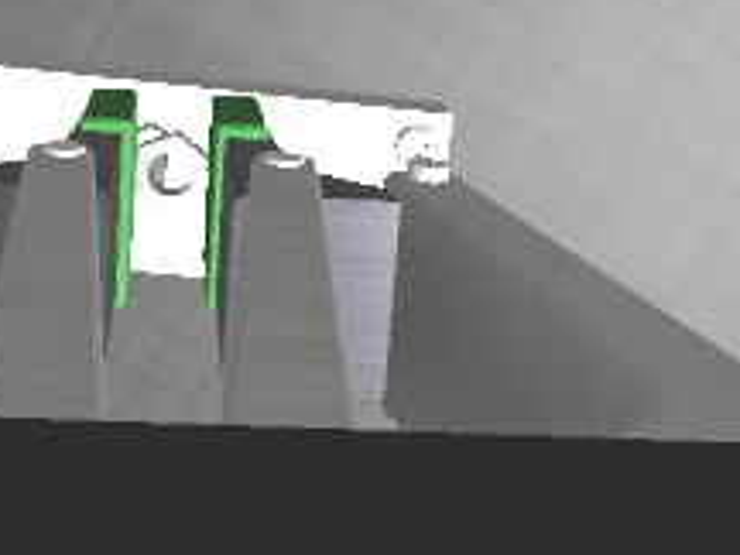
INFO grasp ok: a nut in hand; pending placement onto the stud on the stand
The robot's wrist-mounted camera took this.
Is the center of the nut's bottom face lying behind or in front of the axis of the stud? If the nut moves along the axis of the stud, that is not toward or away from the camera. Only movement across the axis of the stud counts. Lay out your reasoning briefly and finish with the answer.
Leading end at (172, 166), stud at (147, 177)
Gap along the axis ≈ 9.4 mm
Pushed straight on, it lands at (173, 149)
Its miss has a component of 29.8 px toward the viewer
Scale that way ≈ 6.43 px/mm
Offset = 29.8 / 6.43 = 4.6 mm
So: In front
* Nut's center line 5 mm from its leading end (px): (170, 173)
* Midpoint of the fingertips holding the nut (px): (171, 176)
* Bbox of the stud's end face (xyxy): [127, 158, 166, 195]
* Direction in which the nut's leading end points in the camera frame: [0.02, -0.16, 0.99]
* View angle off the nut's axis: 12°
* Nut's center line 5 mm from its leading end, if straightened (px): (172, 176)
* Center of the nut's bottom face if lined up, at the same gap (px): (145, 195)
